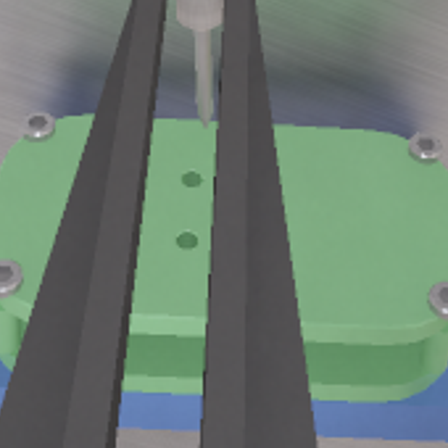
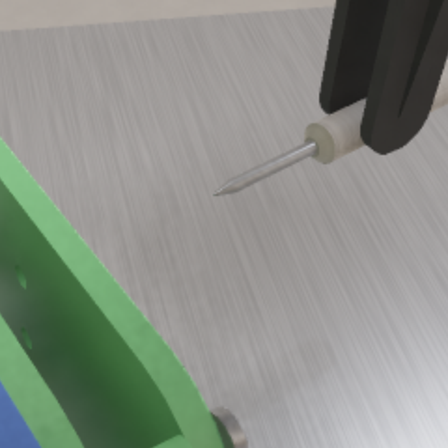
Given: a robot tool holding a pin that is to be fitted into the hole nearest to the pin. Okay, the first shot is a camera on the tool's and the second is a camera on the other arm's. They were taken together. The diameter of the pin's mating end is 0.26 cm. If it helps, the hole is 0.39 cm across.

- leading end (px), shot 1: (205, 128)
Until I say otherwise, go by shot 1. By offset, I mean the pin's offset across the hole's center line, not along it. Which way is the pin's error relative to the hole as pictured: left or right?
Right
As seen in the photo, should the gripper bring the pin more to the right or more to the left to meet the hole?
It should bring it more to the left.
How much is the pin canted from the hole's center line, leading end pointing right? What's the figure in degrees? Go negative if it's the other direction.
4
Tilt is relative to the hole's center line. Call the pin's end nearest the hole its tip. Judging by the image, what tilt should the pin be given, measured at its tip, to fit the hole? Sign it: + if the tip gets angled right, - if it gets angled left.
-4°
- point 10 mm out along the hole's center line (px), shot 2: (102, 244)
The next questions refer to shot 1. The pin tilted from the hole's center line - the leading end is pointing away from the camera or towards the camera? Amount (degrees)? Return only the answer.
1° away
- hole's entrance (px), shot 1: (187, 239)
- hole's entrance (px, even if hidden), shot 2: (46, 266)
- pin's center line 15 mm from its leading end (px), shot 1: (203, 58)
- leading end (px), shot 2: (213, 195)
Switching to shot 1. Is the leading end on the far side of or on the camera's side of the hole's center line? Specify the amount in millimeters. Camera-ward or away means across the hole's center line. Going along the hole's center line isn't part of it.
3 mm to the camera's side
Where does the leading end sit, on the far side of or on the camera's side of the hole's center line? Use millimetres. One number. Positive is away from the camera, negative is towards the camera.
-3
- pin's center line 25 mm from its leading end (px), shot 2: (323, 141)
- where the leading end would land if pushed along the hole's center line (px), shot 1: (196, 254)
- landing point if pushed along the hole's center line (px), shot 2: (50, 258)
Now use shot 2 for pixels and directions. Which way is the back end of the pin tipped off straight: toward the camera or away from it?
The back end is tipped away from the camera.
